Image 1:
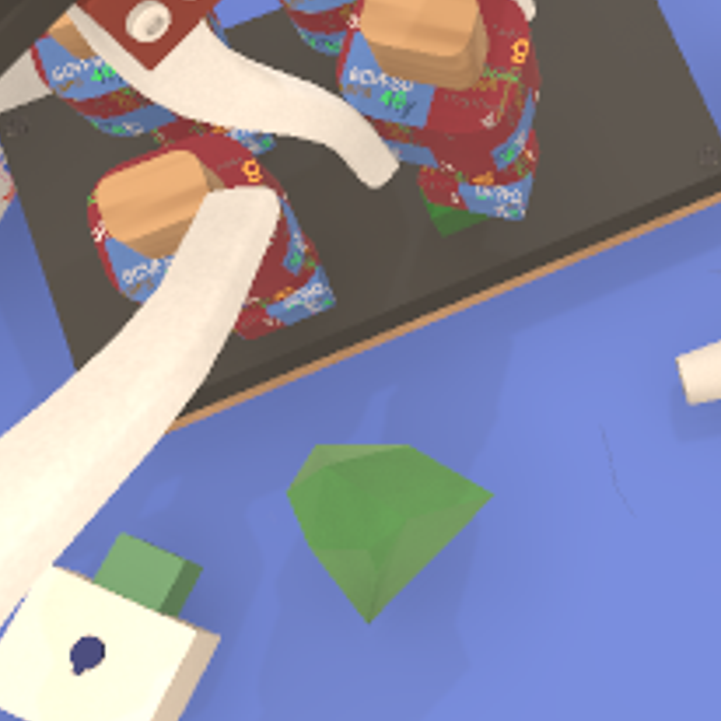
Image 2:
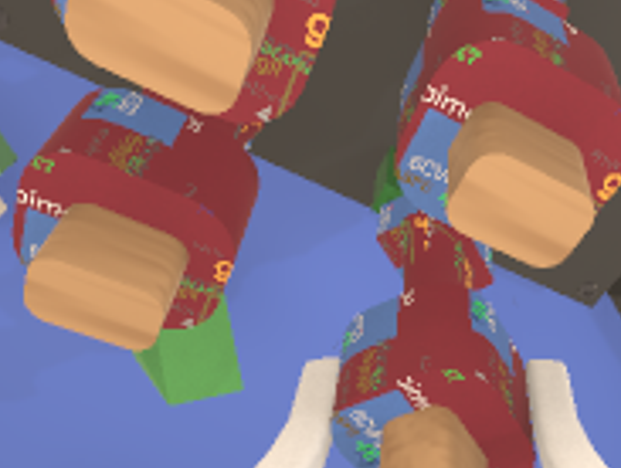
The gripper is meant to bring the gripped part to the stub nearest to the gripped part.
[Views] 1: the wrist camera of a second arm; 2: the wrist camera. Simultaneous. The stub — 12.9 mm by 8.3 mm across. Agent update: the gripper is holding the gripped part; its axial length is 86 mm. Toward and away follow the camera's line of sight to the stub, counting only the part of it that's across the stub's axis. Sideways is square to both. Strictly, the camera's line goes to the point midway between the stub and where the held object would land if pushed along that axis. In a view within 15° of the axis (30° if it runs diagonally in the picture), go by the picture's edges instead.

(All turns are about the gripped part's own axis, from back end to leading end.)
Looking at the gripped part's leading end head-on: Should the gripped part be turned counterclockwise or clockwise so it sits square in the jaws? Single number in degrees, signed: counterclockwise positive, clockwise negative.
26.6

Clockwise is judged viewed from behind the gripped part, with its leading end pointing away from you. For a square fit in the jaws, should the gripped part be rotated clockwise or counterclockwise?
clockwise
